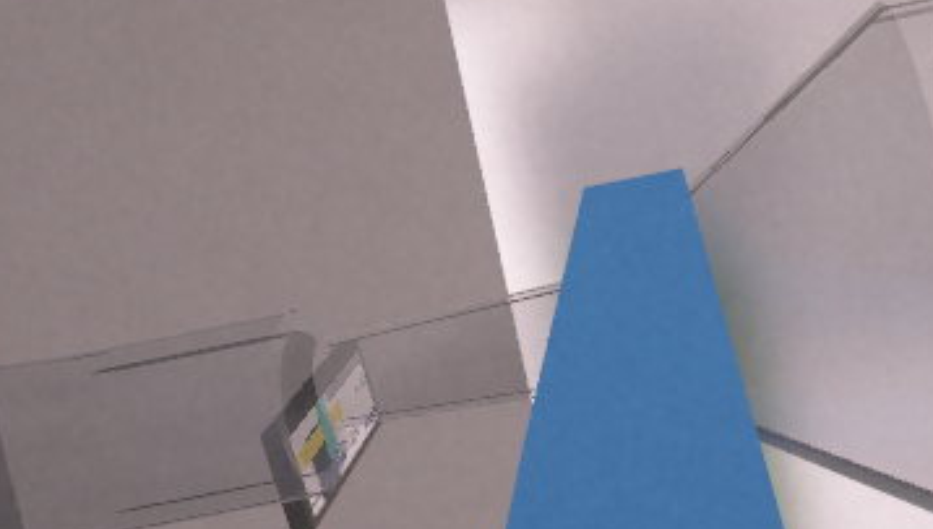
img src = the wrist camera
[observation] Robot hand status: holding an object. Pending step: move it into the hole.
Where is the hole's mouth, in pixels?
(311, 401)
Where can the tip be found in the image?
(331, 383)
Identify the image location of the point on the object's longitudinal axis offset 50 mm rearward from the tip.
(749, 301)
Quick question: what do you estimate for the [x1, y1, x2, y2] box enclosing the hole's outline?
[280, 330, 339, 473]
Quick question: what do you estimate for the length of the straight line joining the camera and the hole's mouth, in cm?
15.8 cm
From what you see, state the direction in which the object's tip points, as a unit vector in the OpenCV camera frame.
[-0.98, 0.19, 0.02]
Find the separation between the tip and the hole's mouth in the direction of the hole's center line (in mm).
3 mm
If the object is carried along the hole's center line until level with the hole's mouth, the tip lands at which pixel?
(307, 388)
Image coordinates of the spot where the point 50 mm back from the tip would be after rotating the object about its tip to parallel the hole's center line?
(749, 301)
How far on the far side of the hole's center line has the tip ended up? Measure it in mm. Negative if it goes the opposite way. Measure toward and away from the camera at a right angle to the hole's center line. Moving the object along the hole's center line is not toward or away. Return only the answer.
0
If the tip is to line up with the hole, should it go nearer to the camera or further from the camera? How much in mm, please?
0 mm
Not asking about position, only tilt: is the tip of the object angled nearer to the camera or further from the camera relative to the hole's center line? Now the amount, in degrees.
0.0°
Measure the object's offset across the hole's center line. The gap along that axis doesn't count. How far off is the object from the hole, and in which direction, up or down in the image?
2 mm up
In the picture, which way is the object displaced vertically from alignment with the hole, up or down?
Up
